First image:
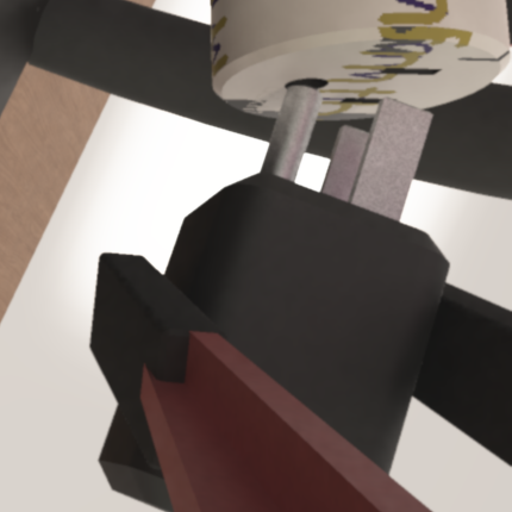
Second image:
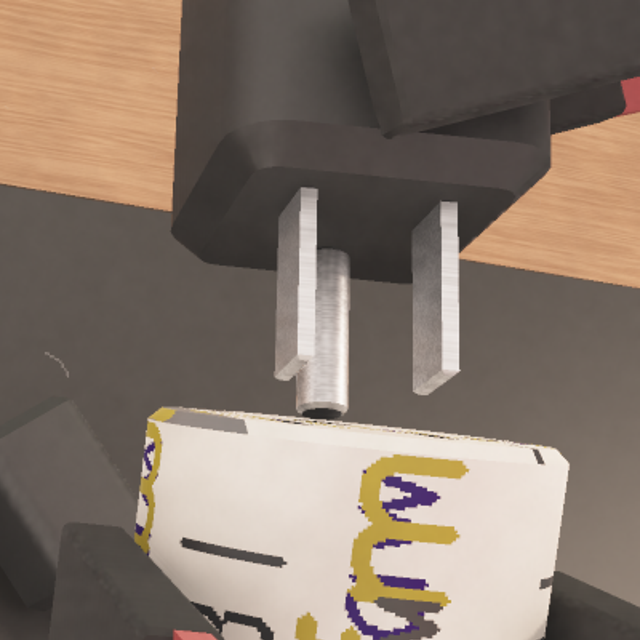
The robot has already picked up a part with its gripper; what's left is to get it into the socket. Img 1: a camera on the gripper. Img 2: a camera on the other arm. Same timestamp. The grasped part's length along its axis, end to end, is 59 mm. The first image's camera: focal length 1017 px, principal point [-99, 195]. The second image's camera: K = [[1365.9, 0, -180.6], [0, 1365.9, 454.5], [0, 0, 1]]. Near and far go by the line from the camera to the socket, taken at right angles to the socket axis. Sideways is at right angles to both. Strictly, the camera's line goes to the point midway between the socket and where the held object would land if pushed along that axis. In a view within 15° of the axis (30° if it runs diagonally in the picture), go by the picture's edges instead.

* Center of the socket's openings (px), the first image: [349, 85]
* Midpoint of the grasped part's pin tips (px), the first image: [347, 106]
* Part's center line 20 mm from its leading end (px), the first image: [303, 241]
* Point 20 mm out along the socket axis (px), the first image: [359, 230]
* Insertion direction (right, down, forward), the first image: [0.03, -0.98, 0.21]
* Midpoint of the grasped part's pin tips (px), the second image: [343, 395]
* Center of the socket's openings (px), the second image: [342, 425]
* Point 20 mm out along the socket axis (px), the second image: [370, 211]
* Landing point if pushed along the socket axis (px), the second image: [339, 425]
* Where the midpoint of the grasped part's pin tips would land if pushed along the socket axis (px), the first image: [346, 86]
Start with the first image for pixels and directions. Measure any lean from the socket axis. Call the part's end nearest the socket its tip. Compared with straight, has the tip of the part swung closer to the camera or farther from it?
farther
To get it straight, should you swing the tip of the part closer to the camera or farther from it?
closer
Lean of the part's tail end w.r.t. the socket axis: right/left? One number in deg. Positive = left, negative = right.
18.3
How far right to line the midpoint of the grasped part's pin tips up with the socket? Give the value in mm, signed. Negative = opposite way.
0.4
